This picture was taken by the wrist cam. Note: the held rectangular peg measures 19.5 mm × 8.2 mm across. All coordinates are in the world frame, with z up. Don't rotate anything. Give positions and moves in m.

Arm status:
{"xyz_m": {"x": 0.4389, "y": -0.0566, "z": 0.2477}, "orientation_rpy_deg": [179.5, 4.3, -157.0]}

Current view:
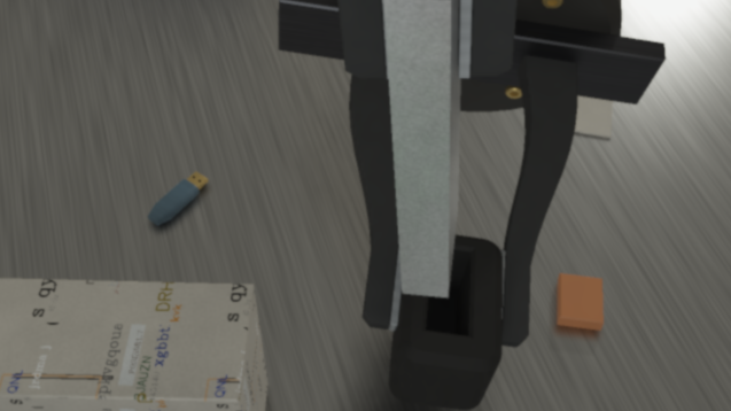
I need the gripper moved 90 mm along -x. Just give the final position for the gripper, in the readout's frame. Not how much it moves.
{"x": 0.3489, "y": -0.0566, "z": 0.2477}
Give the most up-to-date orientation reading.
[179.5, 4.3, -157.0]
